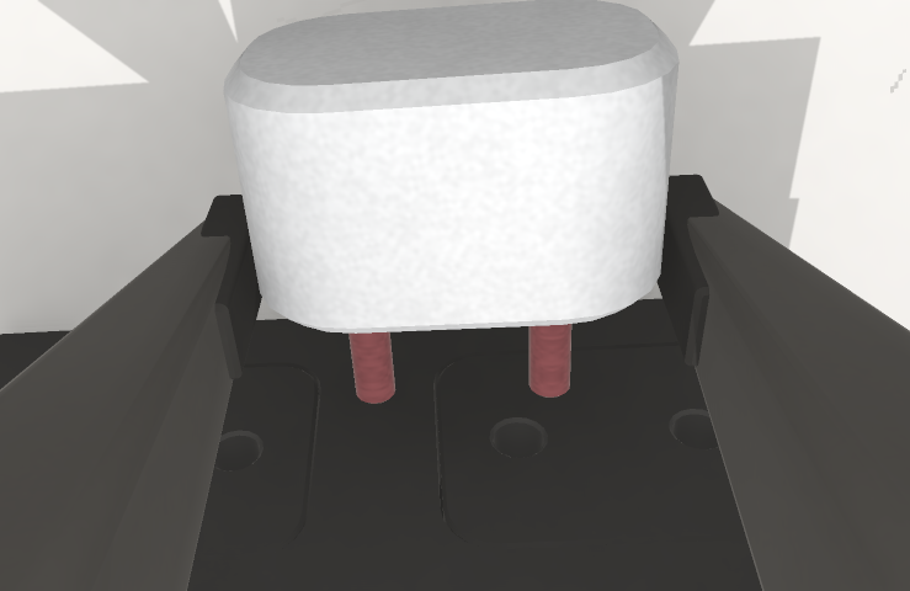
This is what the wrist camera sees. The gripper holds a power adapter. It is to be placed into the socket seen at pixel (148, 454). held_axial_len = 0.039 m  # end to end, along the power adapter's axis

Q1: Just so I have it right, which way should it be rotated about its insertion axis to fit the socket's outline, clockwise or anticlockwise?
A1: Anticlockwise
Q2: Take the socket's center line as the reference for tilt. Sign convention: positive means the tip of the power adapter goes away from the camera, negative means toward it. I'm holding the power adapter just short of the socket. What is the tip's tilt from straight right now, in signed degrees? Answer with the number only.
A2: -4
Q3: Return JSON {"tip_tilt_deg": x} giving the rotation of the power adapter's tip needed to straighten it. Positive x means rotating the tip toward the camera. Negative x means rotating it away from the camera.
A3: {"tip_tilt_deg": -4}
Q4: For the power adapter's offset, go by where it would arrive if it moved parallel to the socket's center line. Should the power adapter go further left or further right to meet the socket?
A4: left
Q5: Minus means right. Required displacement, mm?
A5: 34.7 mm
